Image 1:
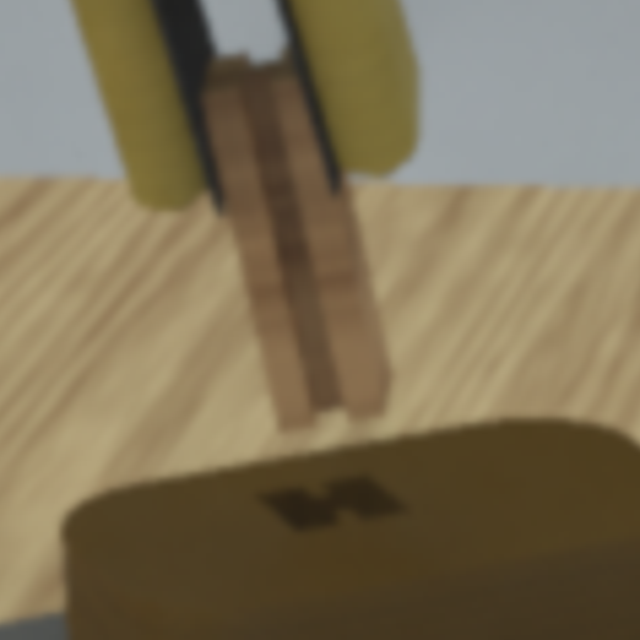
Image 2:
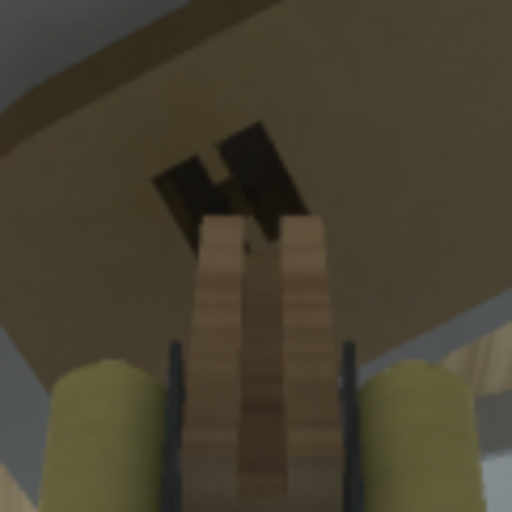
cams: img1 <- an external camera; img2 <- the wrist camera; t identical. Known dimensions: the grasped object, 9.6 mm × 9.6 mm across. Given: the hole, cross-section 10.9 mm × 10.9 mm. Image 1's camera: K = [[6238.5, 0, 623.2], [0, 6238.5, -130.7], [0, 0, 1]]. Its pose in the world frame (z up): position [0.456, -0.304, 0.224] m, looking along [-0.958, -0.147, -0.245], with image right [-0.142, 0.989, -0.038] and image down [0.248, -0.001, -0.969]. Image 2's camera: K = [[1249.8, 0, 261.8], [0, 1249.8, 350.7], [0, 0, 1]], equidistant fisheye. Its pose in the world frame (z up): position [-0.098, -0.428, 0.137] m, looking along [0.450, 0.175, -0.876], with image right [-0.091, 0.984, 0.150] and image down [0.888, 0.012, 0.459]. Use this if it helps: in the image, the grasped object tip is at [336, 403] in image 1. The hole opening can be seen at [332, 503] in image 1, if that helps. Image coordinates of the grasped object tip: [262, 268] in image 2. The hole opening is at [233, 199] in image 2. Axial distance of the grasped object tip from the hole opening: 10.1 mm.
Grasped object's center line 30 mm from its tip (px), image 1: [265, 90]
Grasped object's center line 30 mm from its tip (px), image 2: [262, 497]
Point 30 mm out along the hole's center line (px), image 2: [291, 357]
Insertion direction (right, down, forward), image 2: [-0.15, -0.46, 0.88]
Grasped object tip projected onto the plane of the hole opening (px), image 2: [245, 223]
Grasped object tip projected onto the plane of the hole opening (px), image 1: [341, 511]

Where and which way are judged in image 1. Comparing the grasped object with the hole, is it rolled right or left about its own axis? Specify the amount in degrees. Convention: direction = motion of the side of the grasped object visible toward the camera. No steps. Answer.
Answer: Left, 26°

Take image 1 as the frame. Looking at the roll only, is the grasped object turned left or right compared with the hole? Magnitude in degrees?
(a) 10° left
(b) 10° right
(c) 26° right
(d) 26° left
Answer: d

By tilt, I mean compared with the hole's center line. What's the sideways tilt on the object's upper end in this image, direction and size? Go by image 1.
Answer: Left, 9°

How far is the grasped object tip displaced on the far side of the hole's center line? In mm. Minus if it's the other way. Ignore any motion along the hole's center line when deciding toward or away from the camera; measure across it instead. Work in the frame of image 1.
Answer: -2

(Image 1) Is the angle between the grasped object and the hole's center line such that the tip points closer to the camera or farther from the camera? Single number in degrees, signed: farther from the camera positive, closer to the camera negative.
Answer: 3

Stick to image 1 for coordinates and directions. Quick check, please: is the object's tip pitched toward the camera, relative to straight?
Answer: No

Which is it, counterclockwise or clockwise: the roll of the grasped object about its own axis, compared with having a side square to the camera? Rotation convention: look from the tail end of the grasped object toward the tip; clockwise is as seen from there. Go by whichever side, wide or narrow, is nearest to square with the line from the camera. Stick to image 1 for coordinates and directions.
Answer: Clockwise
